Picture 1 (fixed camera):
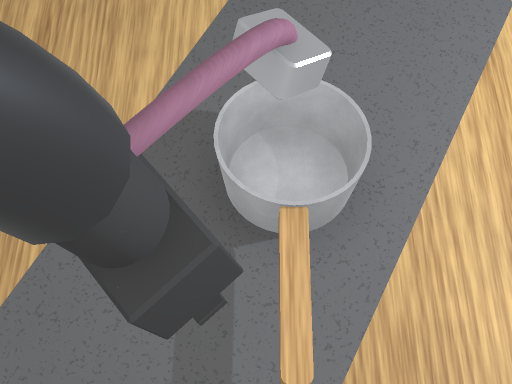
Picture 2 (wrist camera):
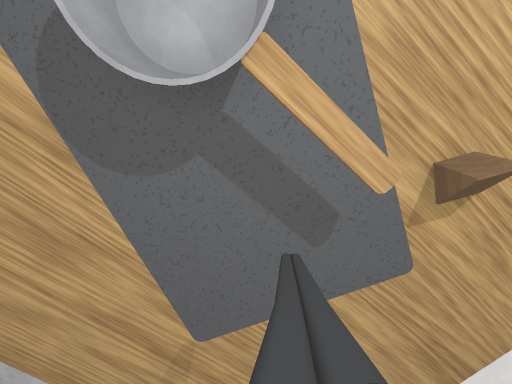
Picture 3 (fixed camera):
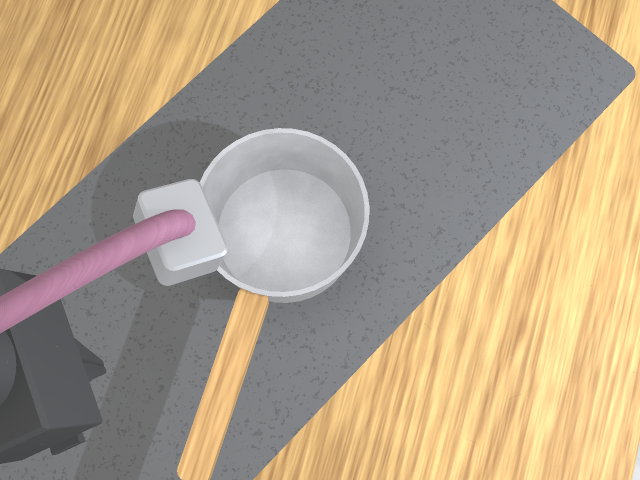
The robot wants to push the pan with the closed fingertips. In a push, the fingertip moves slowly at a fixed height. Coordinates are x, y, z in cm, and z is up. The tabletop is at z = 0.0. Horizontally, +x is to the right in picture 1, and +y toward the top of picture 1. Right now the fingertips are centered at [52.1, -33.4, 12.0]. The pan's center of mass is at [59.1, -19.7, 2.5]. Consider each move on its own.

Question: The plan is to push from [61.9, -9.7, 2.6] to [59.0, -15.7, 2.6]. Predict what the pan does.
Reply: It slides, and turns counterclockwise by about 15° (seen from above).

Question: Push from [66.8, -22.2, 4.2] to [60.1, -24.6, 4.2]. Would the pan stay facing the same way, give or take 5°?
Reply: No

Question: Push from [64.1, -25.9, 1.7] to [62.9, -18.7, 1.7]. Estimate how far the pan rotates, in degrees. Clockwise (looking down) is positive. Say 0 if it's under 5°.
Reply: -24

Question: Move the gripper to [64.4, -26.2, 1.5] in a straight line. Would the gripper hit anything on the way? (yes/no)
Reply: yes

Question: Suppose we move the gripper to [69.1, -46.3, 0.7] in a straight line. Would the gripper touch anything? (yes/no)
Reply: yes

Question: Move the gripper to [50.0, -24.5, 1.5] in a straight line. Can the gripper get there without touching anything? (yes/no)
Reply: yes

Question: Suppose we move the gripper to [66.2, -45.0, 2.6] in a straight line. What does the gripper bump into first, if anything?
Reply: The wedge
